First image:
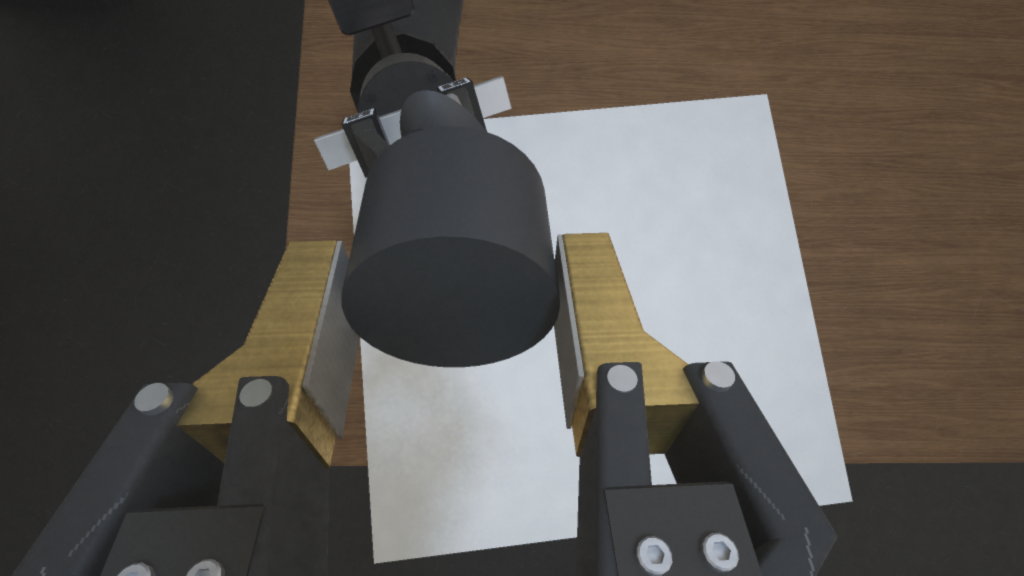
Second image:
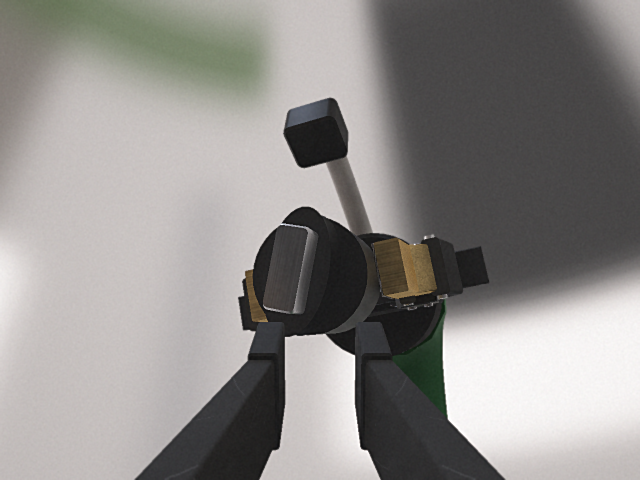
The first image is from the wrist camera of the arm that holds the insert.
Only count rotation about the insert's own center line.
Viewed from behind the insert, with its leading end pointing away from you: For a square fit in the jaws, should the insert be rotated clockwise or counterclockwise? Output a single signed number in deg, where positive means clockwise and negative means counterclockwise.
21
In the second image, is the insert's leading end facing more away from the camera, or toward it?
Toward
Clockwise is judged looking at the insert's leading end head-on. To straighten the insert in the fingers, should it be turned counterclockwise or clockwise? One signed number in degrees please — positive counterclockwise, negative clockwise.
21
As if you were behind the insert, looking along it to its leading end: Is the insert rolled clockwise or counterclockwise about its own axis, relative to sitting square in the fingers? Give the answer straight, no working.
Counterclockwise
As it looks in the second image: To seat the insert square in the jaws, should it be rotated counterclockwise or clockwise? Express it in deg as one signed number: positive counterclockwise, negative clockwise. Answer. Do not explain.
21
